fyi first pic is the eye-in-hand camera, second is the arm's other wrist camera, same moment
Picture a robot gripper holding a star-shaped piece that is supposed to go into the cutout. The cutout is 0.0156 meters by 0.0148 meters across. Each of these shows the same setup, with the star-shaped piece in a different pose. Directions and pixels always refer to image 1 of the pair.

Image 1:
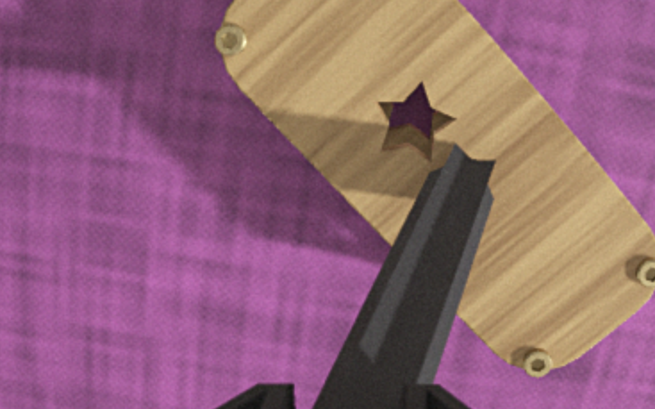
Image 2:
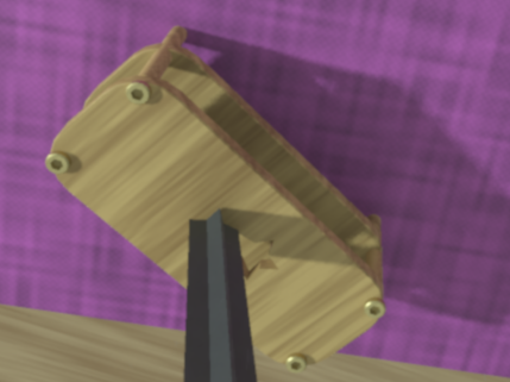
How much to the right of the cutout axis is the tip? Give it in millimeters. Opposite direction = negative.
9.8

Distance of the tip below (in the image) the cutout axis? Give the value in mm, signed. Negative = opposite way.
9.4

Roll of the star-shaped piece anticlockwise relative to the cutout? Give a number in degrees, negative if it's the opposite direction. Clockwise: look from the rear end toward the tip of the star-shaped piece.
28

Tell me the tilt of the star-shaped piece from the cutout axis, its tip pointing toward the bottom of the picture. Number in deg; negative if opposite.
-12
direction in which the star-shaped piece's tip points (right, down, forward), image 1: [0.21, -0.55, 0.81]
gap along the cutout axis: 1.8 mm

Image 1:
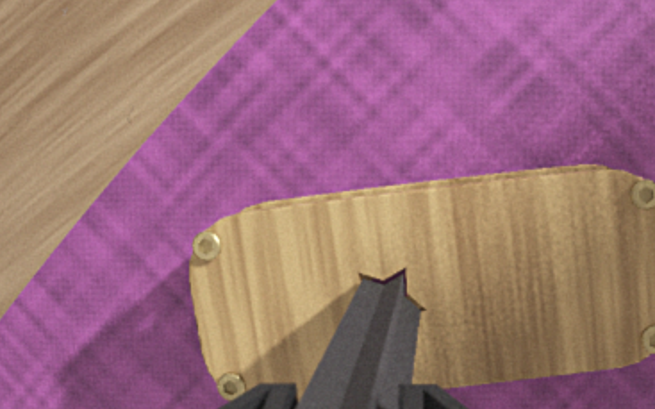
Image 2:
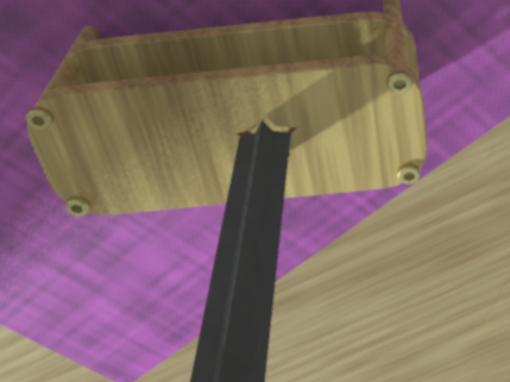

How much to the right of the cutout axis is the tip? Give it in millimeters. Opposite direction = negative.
0.2

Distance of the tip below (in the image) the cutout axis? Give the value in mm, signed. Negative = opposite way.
0.1

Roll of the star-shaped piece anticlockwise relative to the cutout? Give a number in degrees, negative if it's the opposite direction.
0

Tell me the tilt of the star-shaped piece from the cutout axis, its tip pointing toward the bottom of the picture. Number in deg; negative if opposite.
0
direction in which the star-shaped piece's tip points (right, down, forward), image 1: [0.01, -0.19, 0.98]
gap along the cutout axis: 0.6 mm

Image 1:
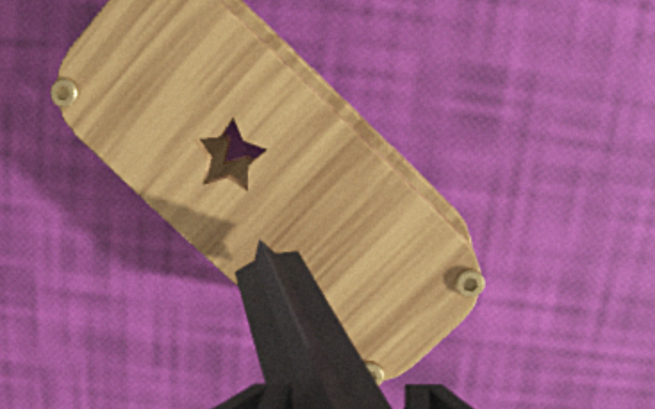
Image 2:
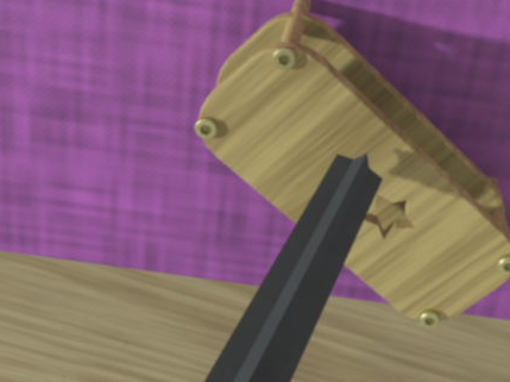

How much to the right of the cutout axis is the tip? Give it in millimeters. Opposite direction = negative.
8.4

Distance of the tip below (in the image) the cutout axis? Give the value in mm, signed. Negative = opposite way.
21.0

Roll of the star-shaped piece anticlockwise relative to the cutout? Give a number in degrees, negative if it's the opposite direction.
23

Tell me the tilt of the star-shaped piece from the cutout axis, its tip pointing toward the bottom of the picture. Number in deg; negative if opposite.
2
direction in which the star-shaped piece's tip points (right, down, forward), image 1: [-0.31, -0.29, 0.91]
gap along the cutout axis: 9.3 mm

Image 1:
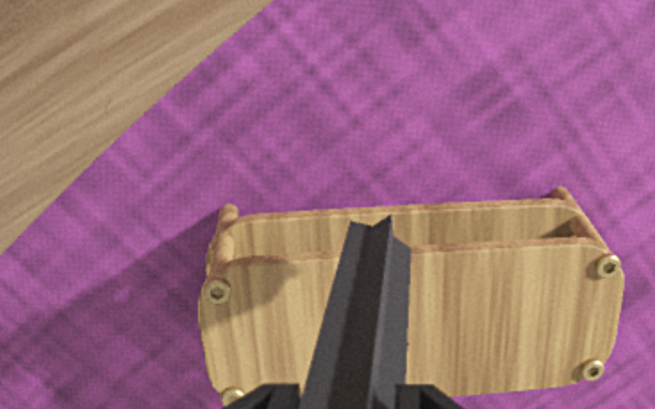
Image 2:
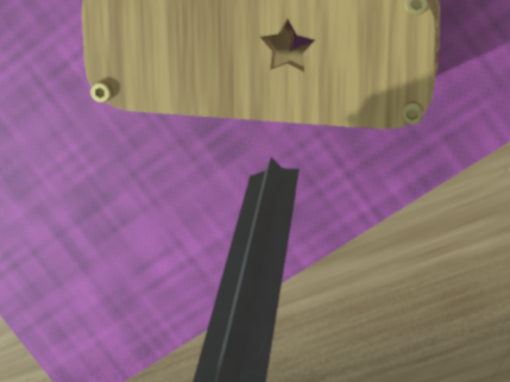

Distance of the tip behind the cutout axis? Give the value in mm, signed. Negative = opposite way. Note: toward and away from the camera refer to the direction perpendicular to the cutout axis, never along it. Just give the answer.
-31.4

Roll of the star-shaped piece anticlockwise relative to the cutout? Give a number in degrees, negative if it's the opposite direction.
10

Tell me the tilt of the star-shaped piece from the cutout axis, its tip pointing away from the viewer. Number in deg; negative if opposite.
10
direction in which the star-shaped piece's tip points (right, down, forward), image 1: [-0.02, -0.37, 0.93]
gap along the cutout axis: 13.3 mm

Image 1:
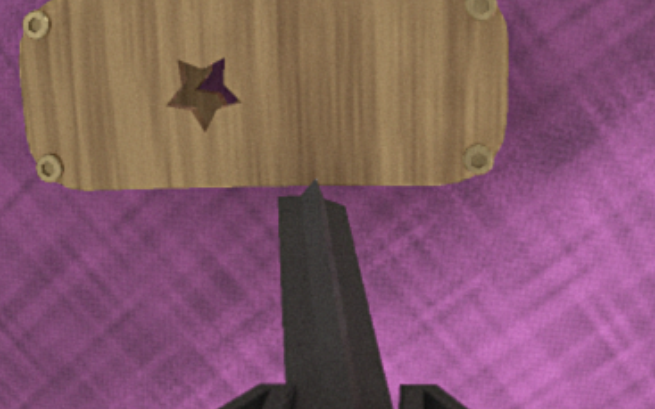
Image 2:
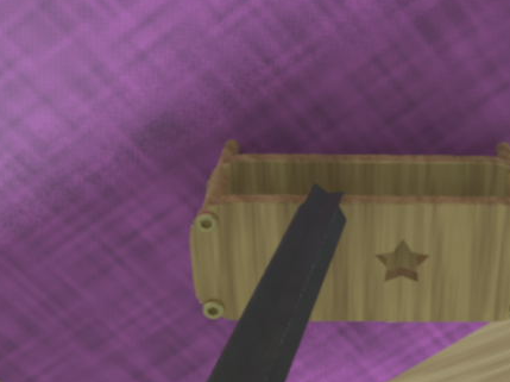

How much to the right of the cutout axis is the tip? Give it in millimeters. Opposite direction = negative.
20.9

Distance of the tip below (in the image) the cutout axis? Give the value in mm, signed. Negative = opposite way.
22.9

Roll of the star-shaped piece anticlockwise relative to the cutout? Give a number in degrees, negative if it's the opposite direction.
24

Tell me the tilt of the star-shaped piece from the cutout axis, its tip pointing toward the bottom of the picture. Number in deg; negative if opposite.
-6
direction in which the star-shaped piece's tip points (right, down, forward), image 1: [-0.19, -0.46, 0.87]
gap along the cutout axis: 5.1 mm
